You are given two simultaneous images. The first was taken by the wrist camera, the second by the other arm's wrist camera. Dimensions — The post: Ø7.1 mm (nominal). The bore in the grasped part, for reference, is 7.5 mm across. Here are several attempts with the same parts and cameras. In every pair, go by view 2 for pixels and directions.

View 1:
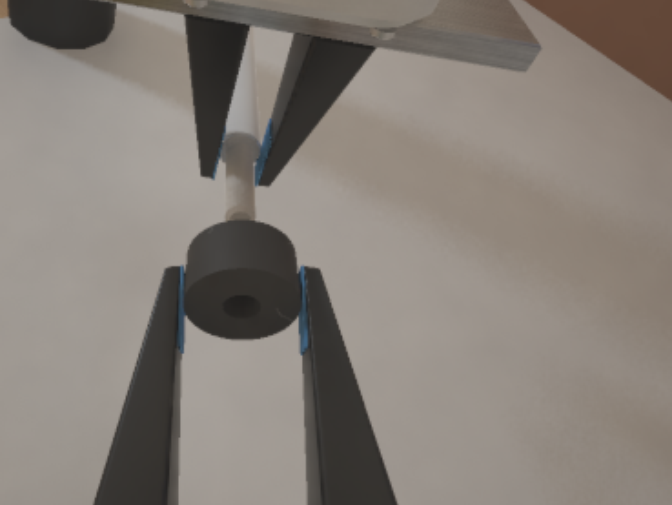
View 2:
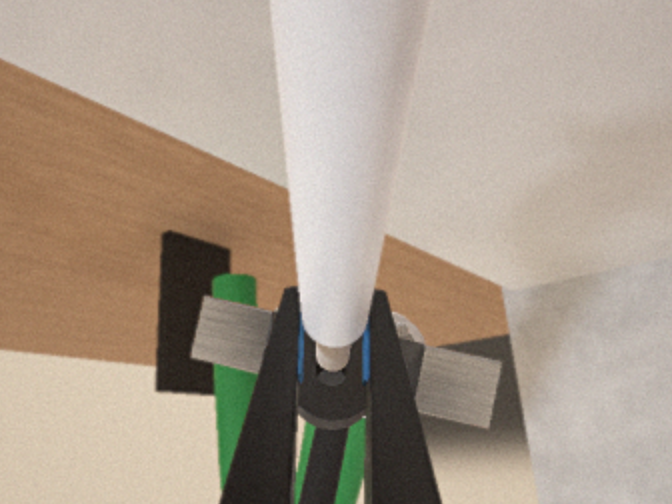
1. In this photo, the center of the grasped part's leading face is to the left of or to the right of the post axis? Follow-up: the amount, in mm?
0 mm
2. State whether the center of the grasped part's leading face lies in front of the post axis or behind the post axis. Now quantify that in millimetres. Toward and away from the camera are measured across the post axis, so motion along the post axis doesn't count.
0 mm
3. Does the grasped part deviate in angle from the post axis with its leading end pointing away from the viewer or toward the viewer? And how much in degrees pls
0.0°
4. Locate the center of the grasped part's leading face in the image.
(332, 369)
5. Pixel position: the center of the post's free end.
(332, 356)
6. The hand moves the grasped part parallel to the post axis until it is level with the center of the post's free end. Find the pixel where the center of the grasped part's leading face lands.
(332, 356)
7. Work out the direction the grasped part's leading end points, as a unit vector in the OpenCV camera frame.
[-0.05, -0.45, -0.89]

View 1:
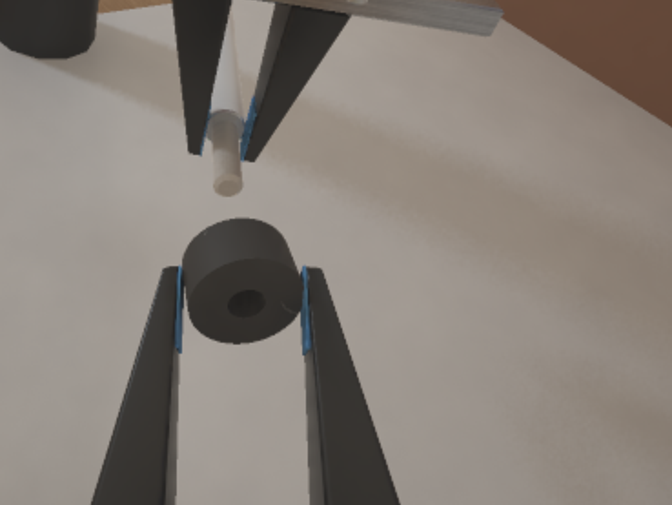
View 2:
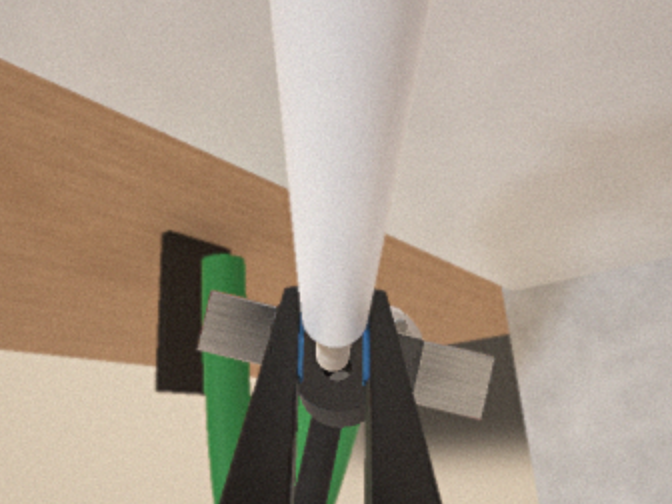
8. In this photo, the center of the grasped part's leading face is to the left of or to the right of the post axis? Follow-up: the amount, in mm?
1 mm right
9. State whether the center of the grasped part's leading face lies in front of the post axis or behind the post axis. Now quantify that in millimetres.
3 mm behind
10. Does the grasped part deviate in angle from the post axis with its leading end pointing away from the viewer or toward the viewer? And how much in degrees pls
6.6° away
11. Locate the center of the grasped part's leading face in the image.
(337, 366)
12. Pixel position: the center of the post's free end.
(332, 356)
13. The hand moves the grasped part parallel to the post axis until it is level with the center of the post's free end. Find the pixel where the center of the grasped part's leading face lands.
(339, 341)
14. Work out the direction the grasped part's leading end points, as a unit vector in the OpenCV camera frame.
[-0.14, -0.55, -0.82]

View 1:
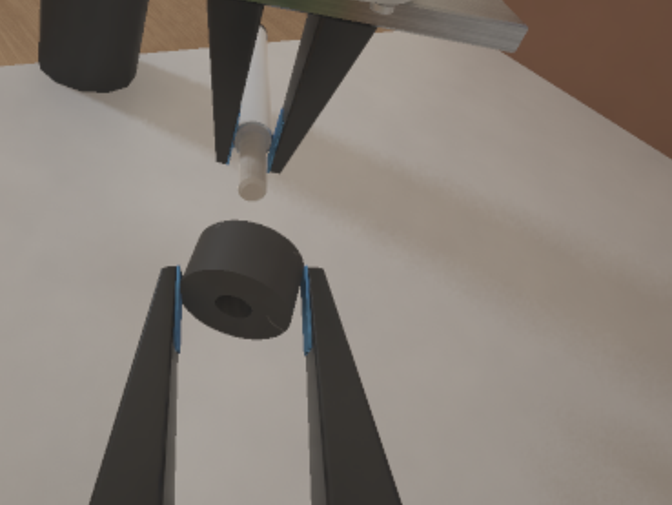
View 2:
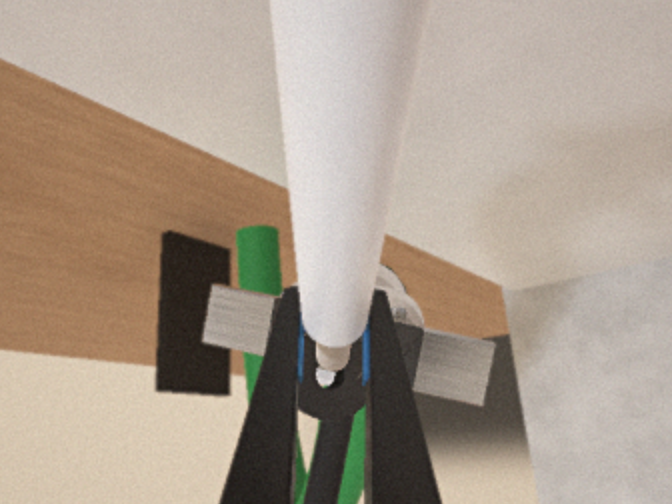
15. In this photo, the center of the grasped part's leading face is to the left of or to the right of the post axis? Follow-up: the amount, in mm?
0 mm
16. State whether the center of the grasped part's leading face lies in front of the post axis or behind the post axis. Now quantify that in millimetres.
2 mm behind
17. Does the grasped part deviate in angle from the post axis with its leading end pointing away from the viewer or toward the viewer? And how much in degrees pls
13.6° toward
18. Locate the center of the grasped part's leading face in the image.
(330, 374)
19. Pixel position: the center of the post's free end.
(332, 356)
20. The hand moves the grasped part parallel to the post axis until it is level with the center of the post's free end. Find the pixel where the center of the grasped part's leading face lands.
(332, 348)
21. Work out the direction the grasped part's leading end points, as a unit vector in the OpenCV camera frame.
[0.15, -0.21, -0.97]
